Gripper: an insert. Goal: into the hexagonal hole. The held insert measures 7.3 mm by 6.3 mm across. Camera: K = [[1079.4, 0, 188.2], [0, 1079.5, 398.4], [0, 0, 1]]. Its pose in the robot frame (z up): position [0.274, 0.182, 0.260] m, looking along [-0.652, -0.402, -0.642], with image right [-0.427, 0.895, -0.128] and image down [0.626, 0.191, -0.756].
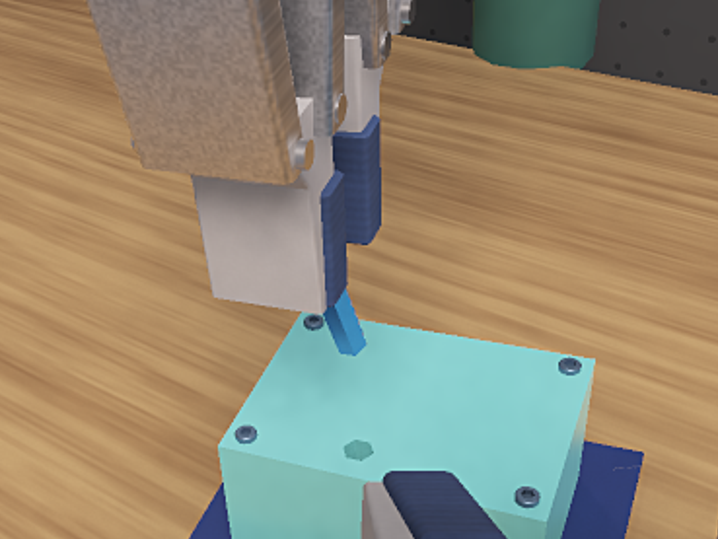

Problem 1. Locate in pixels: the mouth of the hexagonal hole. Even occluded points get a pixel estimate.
[358, 450]
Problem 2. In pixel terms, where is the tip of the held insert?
[351, 342]
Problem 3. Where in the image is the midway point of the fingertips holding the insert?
[298, 255]
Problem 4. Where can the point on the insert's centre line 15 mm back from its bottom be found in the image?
[338, 311]
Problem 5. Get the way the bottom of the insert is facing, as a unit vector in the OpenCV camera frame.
[0.31, 0.40, 0.86]
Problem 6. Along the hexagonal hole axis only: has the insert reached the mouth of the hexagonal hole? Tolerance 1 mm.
No
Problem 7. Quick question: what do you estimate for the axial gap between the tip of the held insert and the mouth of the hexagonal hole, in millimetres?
33.6 mm
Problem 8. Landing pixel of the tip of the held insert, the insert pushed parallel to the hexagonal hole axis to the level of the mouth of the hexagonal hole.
[355, 450]
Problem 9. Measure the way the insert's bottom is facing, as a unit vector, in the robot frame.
[-0.45, 0.01, -0.89]
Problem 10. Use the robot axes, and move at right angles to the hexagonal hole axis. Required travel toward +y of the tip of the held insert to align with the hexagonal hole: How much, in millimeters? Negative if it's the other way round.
0.5
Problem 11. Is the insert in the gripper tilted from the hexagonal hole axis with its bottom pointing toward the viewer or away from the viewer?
Away
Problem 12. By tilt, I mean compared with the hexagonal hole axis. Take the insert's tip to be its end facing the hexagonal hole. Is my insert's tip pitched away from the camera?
Yes.
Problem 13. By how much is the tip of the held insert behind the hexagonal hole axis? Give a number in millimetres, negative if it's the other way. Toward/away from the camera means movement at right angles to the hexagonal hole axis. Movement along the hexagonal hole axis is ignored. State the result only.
-0.3
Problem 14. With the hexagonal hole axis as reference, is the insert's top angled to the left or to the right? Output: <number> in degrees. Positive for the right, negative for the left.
-9
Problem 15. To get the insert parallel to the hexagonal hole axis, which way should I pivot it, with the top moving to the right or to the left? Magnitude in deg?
Right, 9°
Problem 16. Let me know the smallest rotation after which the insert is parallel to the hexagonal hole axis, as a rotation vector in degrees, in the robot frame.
[0, -27, 0]
